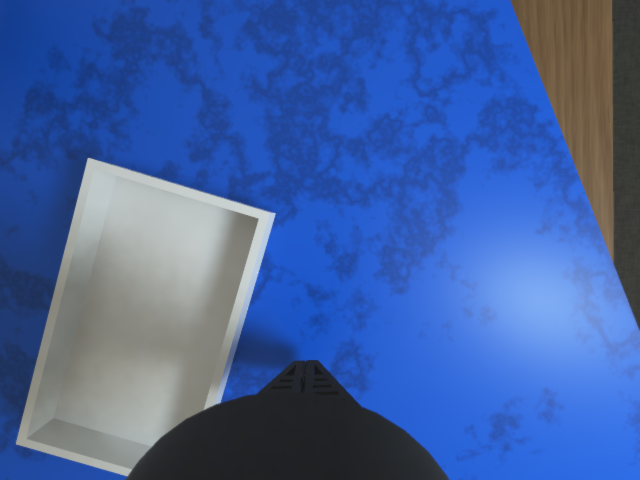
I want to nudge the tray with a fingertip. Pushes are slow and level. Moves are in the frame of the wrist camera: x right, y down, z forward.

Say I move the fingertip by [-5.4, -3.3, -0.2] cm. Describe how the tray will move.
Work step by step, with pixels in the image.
The push goes from [306, 372] to [195, 305].
In the image, it goes mostly left.
The center of mass is at [154, 322]. Projected to the push's height, it's at [148, 325].
The push's line passes above the center of mass.
Pushing left, above the center of mass, turns it counterclockwise.
Answer: It slides, and turns counterclockwise by about 20° (seen from above).
